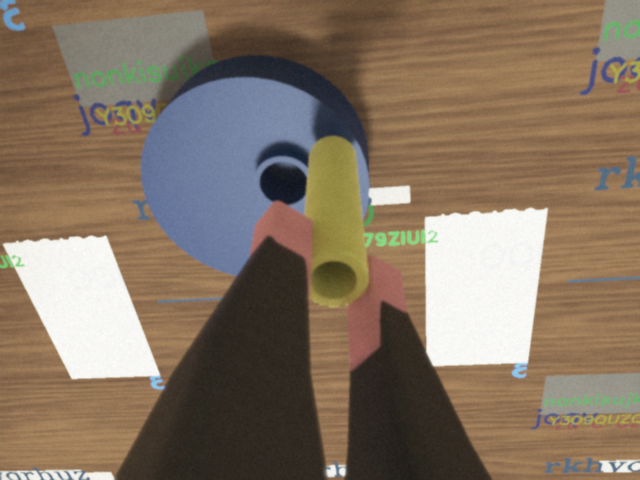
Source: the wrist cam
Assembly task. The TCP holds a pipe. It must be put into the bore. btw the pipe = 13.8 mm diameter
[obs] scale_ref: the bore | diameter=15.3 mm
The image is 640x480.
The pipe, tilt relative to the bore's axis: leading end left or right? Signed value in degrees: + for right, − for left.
-2

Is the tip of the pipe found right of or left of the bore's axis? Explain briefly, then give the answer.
Leading end at [332, 158], bore at [283, 183]
Gap along the axis ≈ 4.4 mm
Pushed straight in, it lands at [333, 152]
Its miss has a component of 43.7 px right
Scale that way ≈ 3.29 px/mm
Offset = 43.7 / 3.29 = 13.3 mm
Answer: right

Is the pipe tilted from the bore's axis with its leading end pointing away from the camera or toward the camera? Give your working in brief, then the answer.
If it were straight, the pipe would be seen about 26° from end-on
It's seen about 23° from end-on
Its back end leans 26 - 23 = 3° toward the camera, so its leading end points away from the camera
Answer: away

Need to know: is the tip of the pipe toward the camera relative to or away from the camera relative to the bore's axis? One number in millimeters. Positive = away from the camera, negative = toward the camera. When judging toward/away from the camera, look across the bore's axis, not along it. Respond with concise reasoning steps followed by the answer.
Leading end at [332, 158], bore at [283, 183]
Gap along the axis ≈ 4.4 mm
Pushed straight in, it lands at [333, 152]
Its miss has a component of 39.7 px toward the camera
Scale that way ≈ 2.93 px/mm
Offset = 39.7 / 2.93 = 13.5 mm
Answer: -13.5

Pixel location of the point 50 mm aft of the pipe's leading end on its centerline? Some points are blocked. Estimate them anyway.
[333, 248]

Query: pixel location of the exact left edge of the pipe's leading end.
[309, 154]

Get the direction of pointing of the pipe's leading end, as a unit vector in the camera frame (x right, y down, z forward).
[0.01, -0.51, 0.86]

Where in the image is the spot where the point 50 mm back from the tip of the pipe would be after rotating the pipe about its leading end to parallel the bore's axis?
[323, 260]

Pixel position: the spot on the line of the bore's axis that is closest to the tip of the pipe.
[282, 190]
